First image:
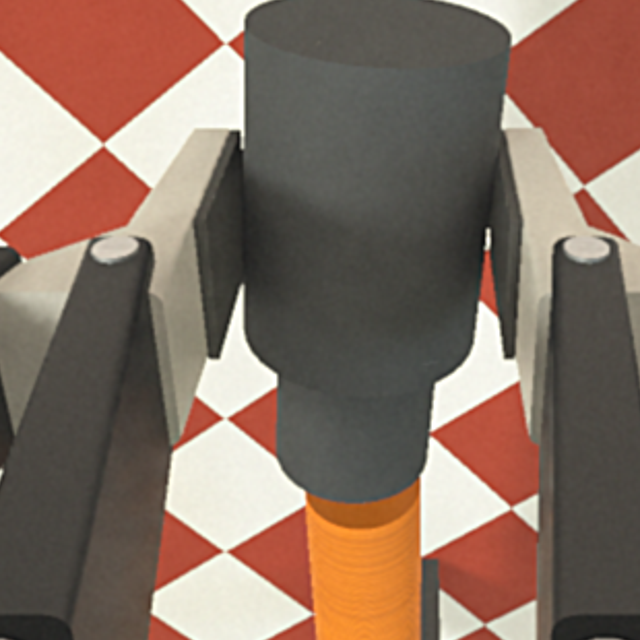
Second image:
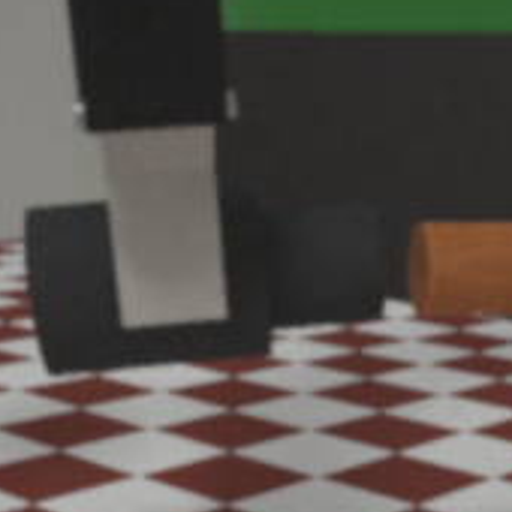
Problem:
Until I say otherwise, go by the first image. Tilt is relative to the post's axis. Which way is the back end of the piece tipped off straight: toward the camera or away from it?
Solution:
The back end is tipped away from the camera.
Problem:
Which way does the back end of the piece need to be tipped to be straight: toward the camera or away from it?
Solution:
The back end needs to be tipped toward the camera.
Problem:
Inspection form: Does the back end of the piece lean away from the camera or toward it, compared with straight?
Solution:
The back end leans 6° away from the camera.
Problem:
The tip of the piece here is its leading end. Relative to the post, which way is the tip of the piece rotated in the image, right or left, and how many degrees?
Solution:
Left, 5 degrees
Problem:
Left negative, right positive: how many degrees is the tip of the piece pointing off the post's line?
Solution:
-5°
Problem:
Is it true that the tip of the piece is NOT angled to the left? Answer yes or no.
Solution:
no
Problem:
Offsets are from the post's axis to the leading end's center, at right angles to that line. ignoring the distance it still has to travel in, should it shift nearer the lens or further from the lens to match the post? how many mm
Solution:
further from the lens, 1.5 mm
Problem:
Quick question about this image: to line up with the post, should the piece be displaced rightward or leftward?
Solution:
It should be displaced rightward.
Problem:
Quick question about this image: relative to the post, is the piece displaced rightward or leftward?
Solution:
It's displaced leftward.
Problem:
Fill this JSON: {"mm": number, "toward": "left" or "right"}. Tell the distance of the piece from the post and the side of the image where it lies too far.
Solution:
{"mm": 1.4, "toward": "left"}
